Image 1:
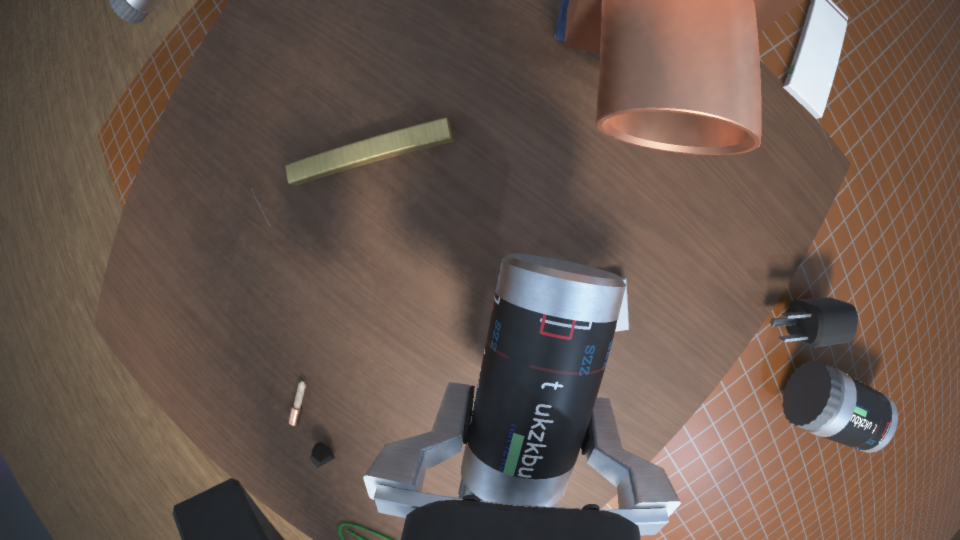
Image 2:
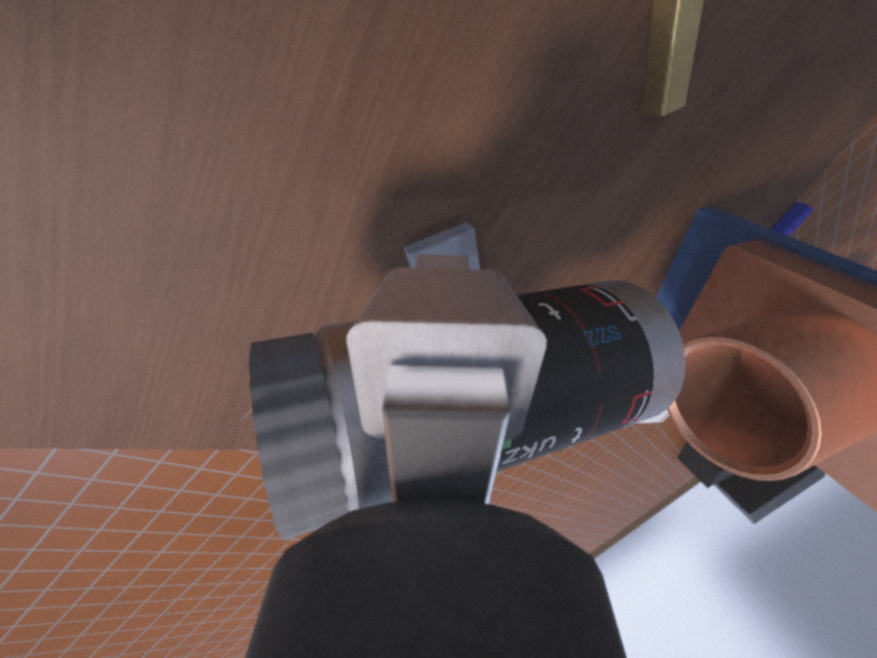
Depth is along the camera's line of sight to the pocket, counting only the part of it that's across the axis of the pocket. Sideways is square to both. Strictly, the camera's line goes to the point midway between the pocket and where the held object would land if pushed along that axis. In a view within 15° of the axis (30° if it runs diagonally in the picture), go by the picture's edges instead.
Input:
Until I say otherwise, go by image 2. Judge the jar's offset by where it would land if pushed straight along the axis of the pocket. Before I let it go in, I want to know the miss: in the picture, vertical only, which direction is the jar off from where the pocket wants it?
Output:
Up
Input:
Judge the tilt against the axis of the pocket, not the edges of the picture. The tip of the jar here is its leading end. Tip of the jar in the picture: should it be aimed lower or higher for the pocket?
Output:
higher
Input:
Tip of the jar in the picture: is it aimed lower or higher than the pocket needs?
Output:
lower
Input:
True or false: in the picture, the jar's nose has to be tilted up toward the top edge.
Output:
True
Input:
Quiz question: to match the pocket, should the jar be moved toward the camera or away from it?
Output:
Away from it
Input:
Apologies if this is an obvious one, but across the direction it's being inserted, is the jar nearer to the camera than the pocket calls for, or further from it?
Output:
nearer
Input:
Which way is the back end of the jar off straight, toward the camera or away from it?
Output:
Toward the camera, by 4°.
